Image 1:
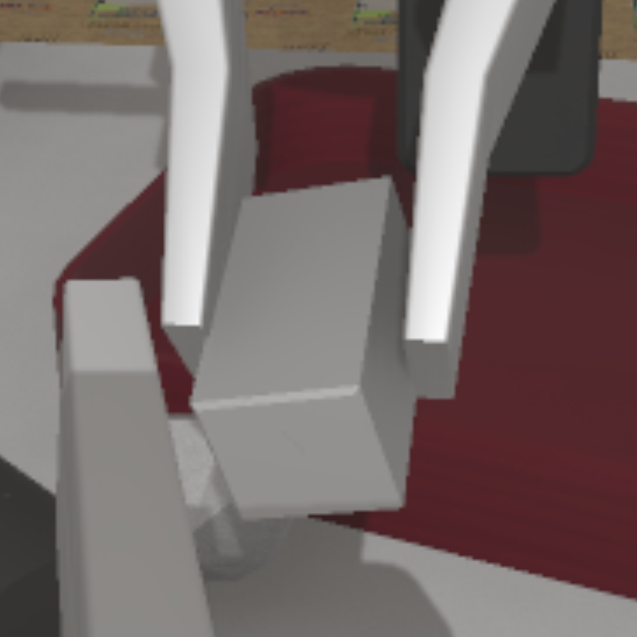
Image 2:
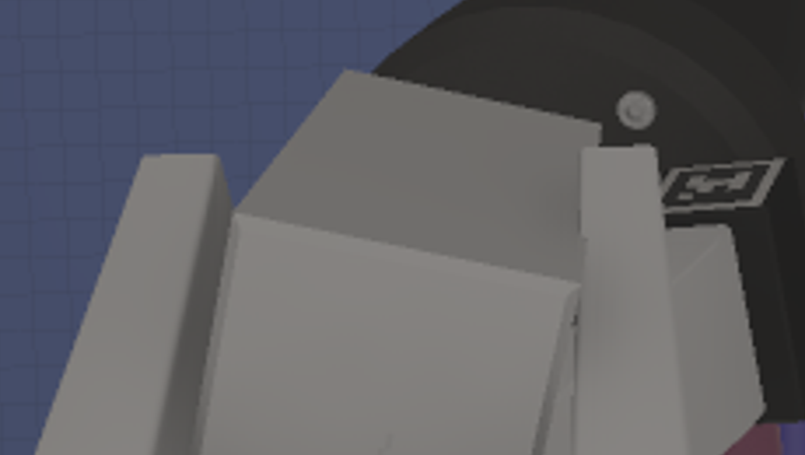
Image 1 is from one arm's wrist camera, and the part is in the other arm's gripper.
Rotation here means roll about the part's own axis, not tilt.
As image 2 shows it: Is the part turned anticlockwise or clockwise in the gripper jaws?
Clockwise
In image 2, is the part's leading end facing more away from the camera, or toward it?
Away
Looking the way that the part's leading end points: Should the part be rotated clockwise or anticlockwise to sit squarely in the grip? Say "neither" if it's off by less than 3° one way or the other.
Anticlockwise
